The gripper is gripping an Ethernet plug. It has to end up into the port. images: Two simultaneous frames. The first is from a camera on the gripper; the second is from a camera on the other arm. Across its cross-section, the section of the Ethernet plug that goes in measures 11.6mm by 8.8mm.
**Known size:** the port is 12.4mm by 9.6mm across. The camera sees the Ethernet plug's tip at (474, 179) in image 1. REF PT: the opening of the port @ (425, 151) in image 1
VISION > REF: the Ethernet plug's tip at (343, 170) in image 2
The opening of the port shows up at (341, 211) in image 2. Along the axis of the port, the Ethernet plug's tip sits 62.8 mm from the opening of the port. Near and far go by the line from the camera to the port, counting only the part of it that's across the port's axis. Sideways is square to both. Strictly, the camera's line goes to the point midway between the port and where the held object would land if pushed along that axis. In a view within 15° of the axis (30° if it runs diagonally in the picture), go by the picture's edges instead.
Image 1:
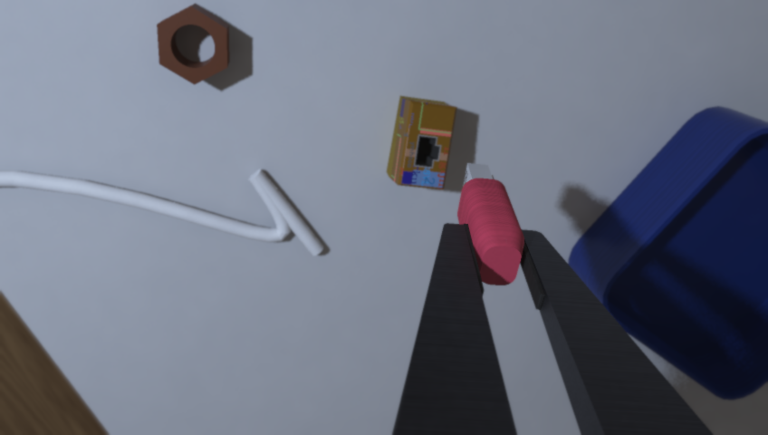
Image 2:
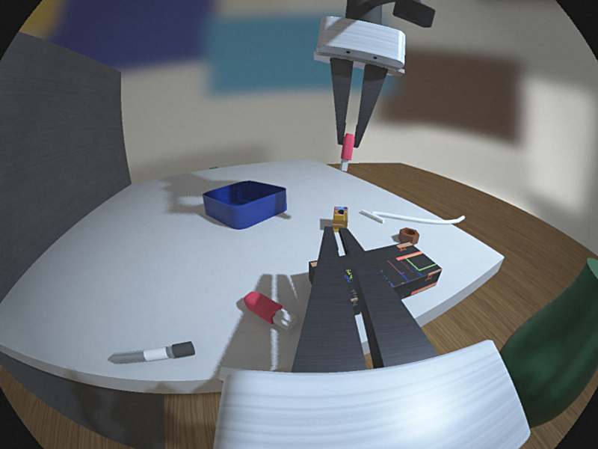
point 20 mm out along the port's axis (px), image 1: (438, 159)
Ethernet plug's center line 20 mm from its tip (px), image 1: (483, 210)
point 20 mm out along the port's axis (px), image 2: (342, 199)
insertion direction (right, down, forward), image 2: [0.06, 0.82, 0.57]
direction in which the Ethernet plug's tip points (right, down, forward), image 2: [-0.14, 0.93, 0.33]
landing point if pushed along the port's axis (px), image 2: (341, 211)
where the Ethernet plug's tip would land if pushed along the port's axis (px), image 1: (424, 151)

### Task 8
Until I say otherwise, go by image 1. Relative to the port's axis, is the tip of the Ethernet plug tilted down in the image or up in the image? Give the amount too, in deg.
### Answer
19° up

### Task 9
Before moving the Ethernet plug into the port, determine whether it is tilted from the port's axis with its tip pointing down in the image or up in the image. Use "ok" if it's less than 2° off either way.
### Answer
up

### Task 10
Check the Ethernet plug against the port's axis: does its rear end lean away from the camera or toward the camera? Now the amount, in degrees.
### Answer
1° toward

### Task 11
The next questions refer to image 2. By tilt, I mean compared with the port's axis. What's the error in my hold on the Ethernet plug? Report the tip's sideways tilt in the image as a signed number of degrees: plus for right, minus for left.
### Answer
-8°

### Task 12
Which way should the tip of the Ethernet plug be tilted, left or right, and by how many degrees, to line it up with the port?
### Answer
Right, 8 degrees

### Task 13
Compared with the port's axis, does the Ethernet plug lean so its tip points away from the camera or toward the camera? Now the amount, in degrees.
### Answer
18° toward

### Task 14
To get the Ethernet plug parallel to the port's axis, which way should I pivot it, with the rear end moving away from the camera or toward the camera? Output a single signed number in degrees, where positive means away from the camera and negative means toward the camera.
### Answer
-18
